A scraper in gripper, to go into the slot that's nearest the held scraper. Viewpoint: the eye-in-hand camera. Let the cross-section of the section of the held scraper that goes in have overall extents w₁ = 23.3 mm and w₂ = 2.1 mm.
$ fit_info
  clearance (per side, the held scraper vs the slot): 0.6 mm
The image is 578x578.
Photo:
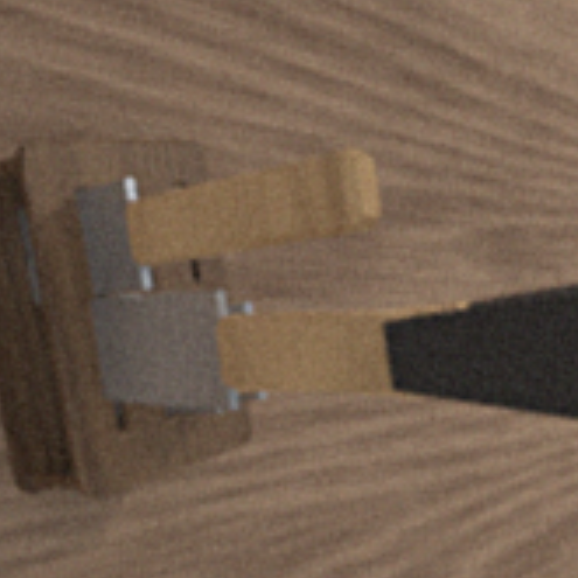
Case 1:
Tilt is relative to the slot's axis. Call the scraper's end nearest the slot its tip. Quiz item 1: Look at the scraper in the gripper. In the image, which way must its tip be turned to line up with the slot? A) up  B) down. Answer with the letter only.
B
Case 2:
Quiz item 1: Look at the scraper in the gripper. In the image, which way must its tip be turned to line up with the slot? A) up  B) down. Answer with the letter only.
B
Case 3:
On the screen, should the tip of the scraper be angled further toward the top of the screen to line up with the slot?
No
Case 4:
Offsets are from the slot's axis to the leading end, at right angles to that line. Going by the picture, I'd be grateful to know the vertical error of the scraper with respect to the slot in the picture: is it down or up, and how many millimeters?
Up, 6.7 mm
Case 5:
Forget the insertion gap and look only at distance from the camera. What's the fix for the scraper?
Move it away from the camera.
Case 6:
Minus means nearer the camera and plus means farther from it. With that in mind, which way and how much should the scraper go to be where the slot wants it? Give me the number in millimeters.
+4.3 mm
